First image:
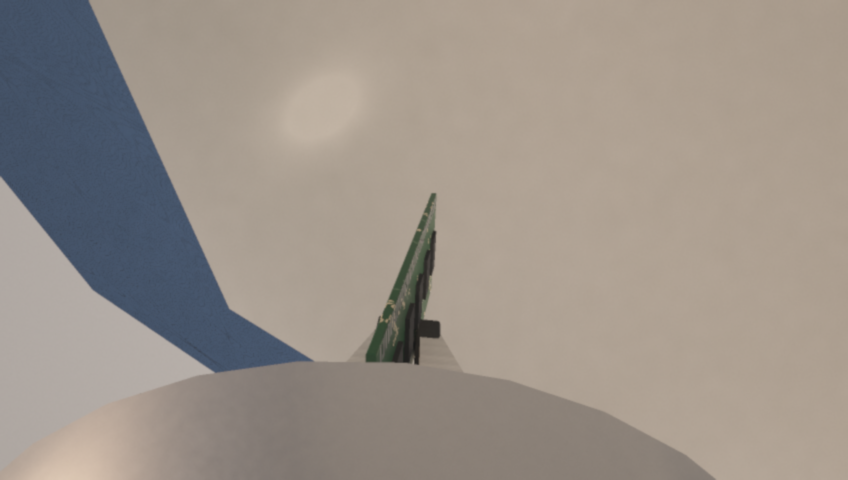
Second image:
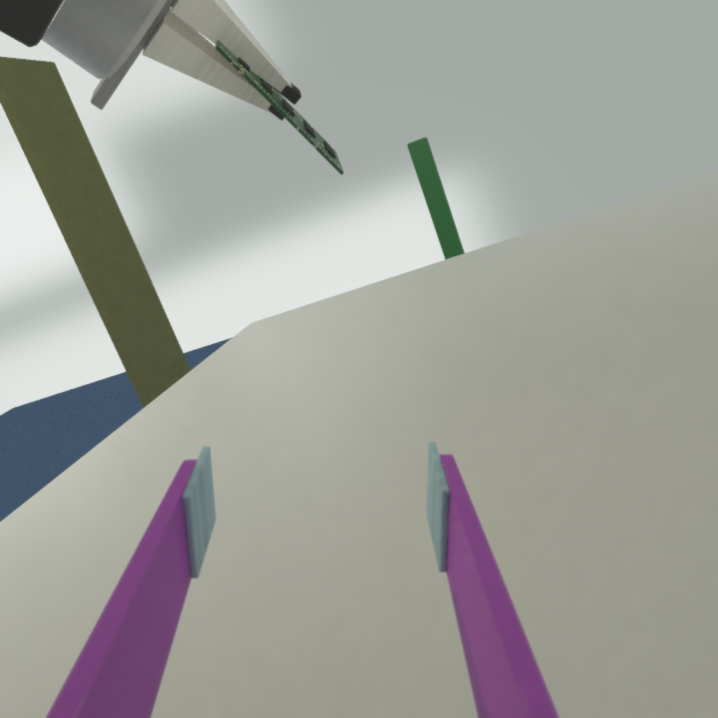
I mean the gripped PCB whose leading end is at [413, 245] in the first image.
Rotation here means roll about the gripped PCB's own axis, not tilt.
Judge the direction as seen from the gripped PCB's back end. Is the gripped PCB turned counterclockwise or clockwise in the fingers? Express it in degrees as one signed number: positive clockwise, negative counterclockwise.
-6
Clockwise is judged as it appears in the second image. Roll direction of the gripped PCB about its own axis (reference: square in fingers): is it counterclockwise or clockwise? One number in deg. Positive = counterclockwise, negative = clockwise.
-6
